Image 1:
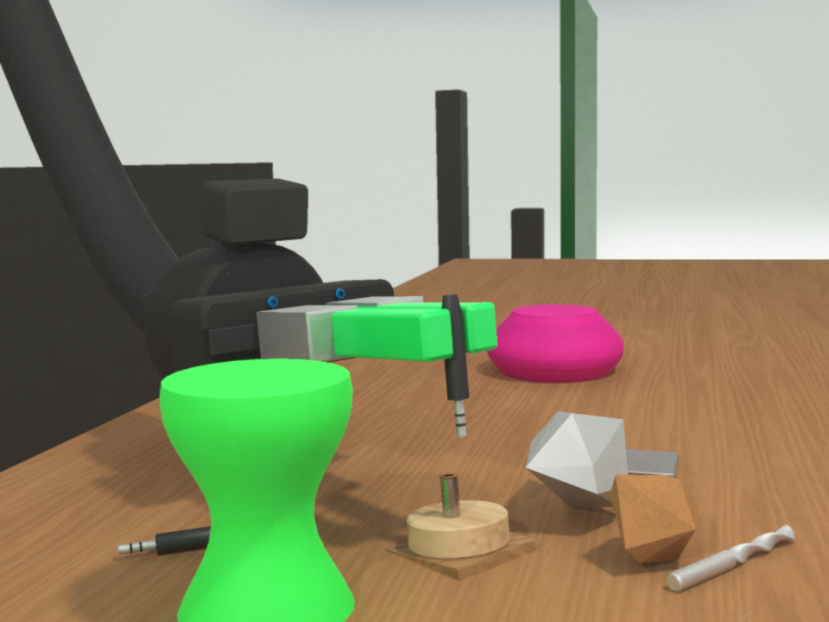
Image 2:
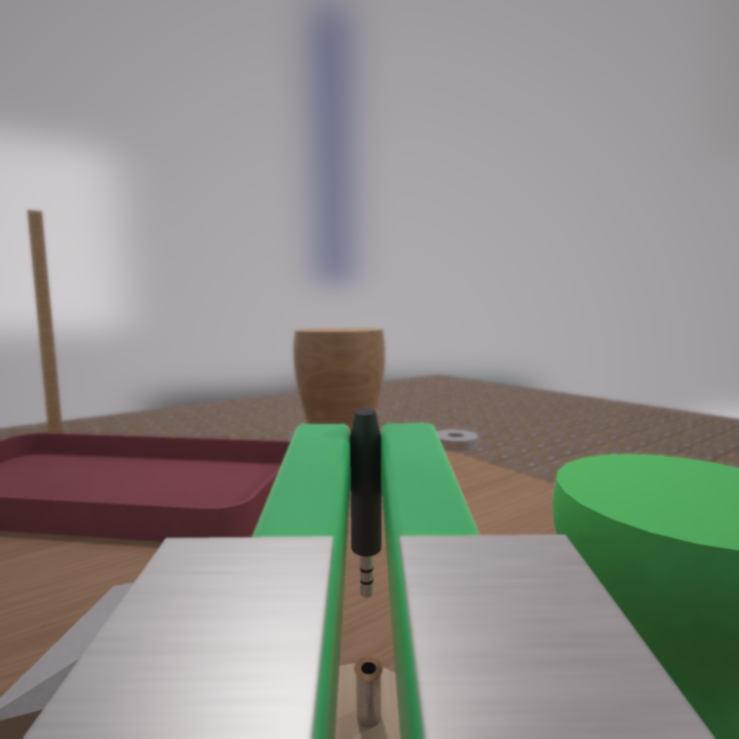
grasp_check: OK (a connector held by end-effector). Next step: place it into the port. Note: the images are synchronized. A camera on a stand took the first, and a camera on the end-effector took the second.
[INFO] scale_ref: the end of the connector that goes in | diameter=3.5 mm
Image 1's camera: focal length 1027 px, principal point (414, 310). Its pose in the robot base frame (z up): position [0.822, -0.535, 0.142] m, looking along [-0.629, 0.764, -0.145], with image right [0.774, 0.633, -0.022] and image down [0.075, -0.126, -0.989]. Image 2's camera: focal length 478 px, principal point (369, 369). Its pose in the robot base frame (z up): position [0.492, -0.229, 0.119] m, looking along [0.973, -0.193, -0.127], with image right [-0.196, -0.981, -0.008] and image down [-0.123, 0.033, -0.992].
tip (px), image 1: (461, 437)
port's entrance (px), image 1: (448, 475)
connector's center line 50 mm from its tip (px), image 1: (450, 297)
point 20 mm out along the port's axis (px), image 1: (443, 421)
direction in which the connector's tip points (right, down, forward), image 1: [0.08, 0.99, 0.07]
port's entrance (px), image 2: (368, 668)
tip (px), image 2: (366, 594)
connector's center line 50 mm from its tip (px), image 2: (365, 415)
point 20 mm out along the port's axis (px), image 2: (368, 600)
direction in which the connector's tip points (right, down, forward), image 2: [0.01, 0.98, 0.22]
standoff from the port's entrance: 14.9 mm
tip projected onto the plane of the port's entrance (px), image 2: (367, 642)
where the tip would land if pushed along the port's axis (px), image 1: (465, 478)
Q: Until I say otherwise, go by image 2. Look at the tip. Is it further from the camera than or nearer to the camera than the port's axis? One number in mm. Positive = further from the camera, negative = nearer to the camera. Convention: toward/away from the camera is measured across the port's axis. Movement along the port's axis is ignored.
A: 8.5
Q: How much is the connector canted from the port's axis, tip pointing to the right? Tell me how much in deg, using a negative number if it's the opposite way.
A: 0
